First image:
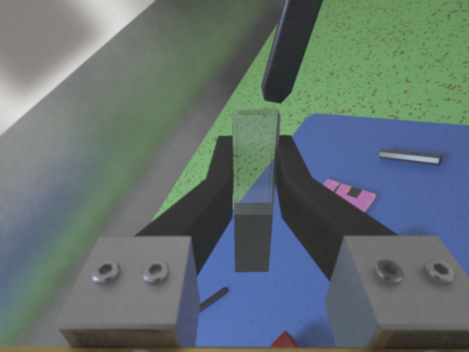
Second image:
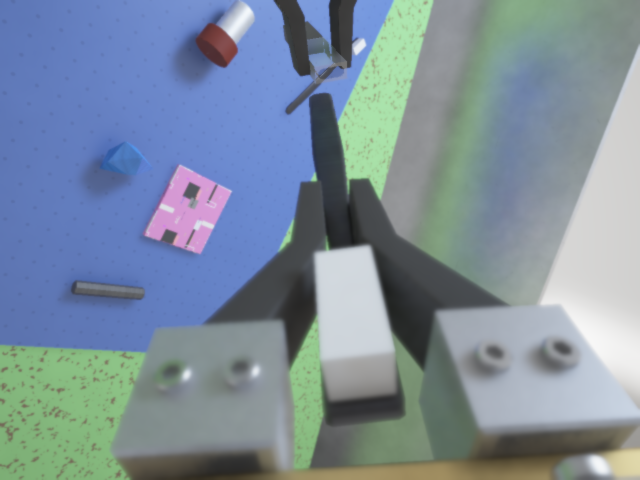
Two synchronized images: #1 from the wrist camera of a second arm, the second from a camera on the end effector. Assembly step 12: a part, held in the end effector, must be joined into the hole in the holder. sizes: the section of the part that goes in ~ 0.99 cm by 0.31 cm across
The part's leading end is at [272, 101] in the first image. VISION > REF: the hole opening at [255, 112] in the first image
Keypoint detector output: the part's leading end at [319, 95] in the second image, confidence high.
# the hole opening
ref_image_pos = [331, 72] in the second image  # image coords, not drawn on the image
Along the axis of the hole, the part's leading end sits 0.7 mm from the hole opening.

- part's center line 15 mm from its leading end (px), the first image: [287, 52]
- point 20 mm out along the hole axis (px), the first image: [257, 38]
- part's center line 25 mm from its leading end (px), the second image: [322, 115]
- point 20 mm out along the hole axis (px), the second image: [346, 90]
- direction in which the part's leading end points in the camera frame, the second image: [-0.04, -0.59, 0.80]
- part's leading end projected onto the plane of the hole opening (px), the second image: [319, 94]
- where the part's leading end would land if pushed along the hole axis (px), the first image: [272, 103]

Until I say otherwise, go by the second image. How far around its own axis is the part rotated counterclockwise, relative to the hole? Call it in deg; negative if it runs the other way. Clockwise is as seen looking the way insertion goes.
2

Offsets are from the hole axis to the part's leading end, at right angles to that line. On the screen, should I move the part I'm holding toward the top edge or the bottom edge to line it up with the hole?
top

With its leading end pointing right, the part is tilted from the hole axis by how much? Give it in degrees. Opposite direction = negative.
13

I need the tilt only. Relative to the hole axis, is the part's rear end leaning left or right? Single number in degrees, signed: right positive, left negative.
-13

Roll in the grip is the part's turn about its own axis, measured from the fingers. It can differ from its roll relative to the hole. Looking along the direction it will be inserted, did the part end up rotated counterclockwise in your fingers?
Yes

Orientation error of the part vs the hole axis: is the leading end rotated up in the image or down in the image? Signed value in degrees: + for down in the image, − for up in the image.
6

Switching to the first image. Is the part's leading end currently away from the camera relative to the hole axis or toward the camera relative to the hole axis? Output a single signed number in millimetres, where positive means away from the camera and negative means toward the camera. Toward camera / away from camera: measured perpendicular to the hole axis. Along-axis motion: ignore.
8.8

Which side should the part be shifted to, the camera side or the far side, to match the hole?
The camera side, 8.8 mm.
